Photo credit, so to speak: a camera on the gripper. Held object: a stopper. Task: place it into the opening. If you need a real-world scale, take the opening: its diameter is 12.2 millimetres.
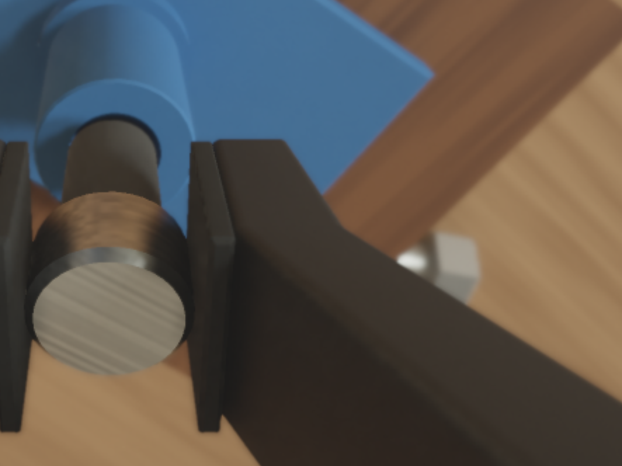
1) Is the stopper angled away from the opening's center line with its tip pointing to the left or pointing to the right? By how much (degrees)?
0.7° right
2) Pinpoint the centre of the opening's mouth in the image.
[114, 154]
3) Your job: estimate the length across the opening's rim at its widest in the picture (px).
93
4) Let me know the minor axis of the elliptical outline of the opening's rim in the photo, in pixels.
80
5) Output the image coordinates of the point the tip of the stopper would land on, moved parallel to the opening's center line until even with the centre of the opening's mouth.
[111, 148]
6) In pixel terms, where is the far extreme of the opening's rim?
[115, 193]
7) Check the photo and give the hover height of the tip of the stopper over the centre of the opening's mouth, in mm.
3
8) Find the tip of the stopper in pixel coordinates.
[111, 158]
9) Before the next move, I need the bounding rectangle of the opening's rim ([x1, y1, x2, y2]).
[68, 113, 161, 193]
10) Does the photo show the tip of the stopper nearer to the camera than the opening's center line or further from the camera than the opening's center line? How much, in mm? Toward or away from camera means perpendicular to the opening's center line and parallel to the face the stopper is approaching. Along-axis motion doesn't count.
1 mm nearer
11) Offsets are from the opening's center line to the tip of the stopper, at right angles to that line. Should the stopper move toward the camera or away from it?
away
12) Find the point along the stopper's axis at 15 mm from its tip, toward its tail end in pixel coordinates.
[110, 232]
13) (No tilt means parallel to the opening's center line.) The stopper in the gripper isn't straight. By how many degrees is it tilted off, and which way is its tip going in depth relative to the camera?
3.0°, tip toward the camera
